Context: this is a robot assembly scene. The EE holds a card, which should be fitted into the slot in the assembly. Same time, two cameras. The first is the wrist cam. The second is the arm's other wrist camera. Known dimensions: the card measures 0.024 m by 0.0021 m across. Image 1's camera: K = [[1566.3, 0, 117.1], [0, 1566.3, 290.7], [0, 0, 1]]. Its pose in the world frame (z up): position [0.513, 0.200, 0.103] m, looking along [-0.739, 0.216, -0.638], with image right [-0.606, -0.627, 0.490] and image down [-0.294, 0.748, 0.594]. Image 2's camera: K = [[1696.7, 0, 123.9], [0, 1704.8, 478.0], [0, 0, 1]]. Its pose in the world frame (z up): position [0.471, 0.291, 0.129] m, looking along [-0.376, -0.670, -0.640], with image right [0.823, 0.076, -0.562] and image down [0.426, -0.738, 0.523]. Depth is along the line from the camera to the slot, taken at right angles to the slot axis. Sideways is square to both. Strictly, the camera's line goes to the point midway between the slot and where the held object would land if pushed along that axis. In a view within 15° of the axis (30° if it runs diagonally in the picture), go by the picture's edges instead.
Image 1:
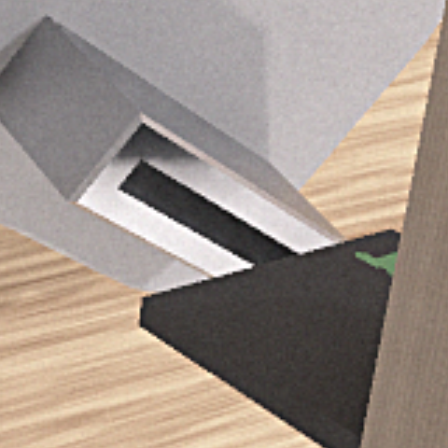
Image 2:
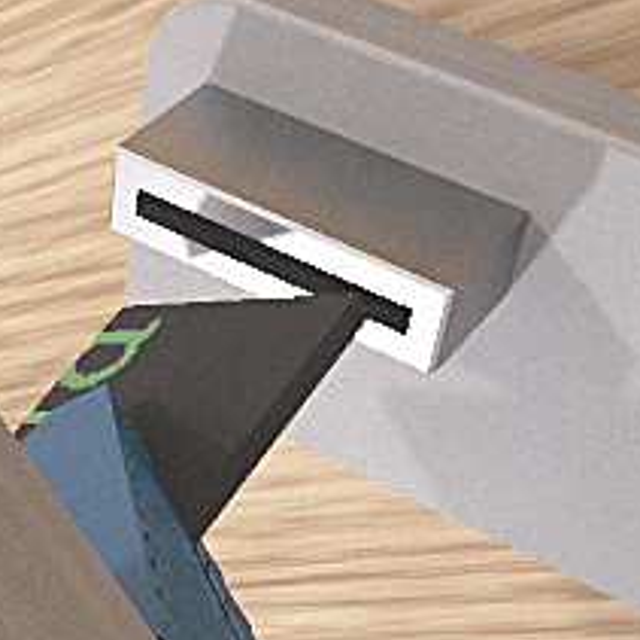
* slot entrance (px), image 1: (229, 232)
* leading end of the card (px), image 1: (270, 272)
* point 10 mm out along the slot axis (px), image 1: (306, 314)
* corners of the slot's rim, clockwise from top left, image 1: (141, 159), (326, 269), (304, 294), (117, 188)
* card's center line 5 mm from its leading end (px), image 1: (320, 301)
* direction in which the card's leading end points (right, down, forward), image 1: [-0.62, -0.40, 0.68]
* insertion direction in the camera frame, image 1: [-0.49, -0.59, 0.64]
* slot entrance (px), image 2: (268, 260)
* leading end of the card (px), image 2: (240, 309)
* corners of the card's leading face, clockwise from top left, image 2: (124, 304), (359, 290), (371, 314), (137, 325)
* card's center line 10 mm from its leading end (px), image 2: (166, 398)
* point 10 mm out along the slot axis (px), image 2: (198, 321)
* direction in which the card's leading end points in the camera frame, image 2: [0.56, -0.68, 0.47]
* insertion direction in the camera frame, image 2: [0.56, -0.52, 0.64]
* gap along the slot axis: 6.3 mm
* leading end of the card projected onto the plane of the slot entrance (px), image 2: (282, 271)
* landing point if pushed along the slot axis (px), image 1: (222, 222)

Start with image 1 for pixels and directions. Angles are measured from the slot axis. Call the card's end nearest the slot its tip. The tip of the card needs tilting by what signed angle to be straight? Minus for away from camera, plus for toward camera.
+3°

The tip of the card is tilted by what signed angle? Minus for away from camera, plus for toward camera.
-3°

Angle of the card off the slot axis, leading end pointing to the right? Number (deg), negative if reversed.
-13

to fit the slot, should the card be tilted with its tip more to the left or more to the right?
right

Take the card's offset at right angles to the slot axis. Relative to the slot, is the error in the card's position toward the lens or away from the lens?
Toward the lens

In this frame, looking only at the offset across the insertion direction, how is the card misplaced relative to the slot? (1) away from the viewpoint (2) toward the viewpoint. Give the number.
2

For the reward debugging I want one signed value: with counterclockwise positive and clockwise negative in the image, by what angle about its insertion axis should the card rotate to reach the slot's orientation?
-32°
